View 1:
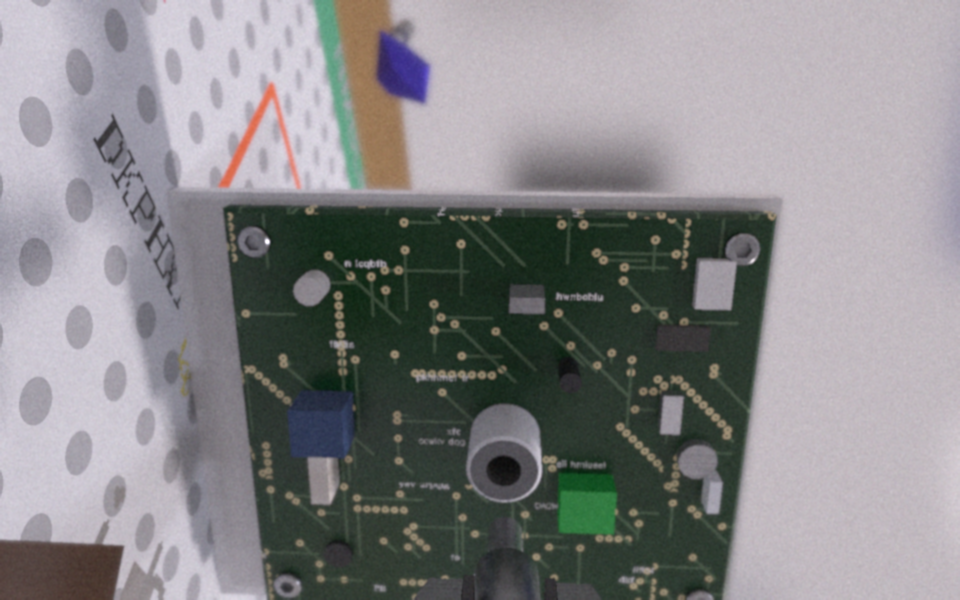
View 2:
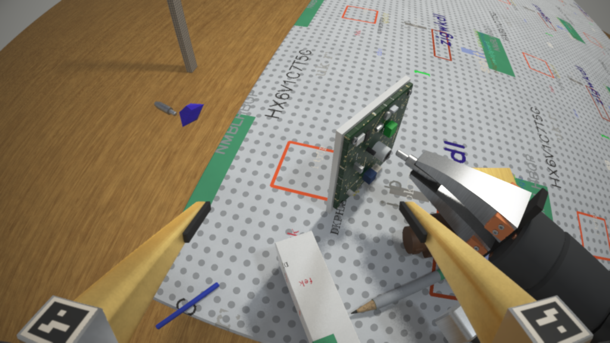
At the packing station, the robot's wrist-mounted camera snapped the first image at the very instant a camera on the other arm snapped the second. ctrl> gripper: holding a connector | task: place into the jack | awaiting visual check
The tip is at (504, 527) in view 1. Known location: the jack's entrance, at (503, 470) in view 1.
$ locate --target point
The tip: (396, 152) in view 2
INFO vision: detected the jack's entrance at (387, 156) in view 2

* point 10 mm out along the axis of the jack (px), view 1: (502, 506)
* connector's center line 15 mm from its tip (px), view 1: (506, 593)
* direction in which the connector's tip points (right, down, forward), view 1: [0.02, -0.33, 0.95]
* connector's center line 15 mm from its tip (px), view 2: (412, 162)
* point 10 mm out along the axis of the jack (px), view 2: (397, 163)
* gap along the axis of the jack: 3.3 mm
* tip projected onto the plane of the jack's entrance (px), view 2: (393, 149)
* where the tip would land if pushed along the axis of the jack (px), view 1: (505, 515)
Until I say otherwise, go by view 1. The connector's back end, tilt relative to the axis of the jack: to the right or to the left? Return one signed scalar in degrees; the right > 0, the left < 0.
2
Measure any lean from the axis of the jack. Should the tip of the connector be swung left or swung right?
It should be swung right.
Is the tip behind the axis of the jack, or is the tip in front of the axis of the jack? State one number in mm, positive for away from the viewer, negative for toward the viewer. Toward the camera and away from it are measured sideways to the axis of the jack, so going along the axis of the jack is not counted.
8.7
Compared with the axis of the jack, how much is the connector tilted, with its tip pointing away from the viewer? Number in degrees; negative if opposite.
-1
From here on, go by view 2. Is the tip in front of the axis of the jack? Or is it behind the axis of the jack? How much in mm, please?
behind, 5.3 mm
